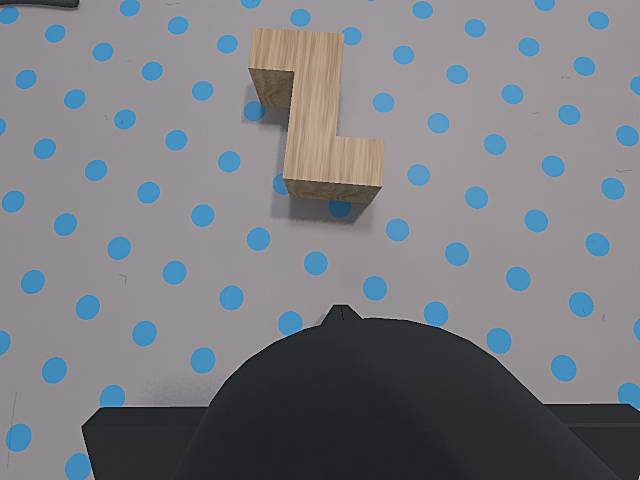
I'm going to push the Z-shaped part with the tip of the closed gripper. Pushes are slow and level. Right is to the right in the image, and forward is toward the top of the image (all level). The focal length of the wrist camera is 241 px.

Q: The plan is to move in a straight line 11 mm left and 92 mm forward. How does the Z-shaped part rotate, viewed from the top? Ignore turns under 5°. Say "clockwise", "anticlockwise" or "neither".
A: neither

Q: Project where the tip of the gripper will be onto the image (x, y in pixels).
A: (319, 150)
